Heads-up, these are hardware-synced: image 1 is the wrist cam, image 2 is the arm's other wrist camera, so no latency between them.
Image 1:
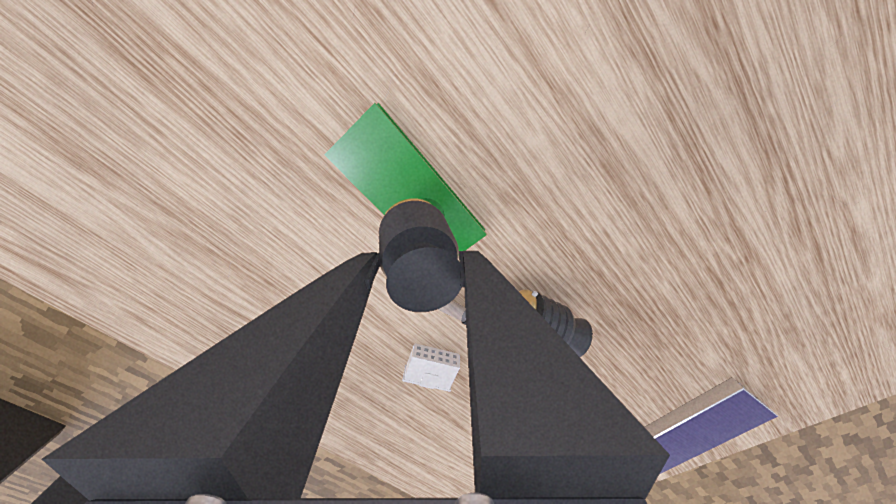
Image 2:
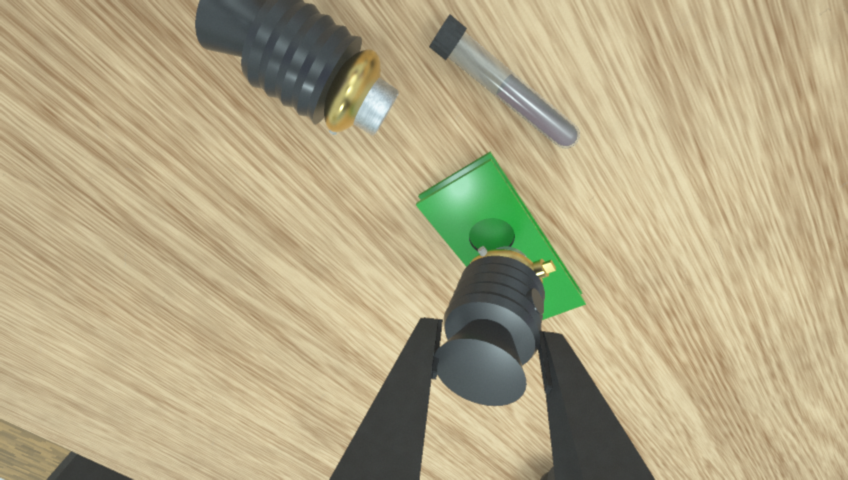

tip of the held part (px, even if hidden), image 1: (410, 217)
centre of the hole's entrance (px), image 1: (426, 215)
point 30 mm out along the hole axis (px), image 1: (421, 236)
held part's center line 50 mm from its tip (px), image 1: (422, 265)
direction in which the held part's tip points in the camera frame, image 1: [-0.21, -0.48, 0.85]
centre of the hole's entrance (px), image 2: (491, 237)
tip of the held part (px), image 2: (508, 263)
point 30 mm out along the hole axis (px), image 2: (493, 279)
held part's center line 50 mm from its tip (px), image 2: (485, 346)
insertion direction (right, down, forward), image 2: [0.12, -0.56, 0.82]
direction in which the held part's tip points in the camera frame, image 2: [0.33, -0.49, 0.81]
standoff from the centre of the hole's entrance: 13.6 mm
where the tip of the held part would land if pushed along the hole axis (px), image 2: (506, 245)
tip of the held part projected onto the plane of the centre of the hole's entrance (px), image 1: (413, 209)
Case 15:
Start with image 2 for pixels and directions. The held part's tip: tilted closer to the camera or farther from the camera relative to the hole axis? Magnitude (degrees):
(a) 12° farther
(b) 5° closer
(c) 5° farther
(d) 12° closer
c
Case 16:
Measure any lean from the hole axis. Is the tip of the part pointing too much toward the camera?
No
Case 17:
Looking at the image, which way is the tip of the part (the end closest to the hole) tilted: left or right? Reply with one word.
right
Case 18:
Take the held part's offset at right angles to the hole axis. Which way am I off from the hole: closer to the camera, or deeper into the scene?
Deeper into the scene.
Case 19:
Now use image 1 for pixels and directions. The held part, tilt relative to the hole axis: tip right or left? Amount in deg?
left, 13°
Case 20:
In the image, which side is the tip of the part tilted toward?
Left
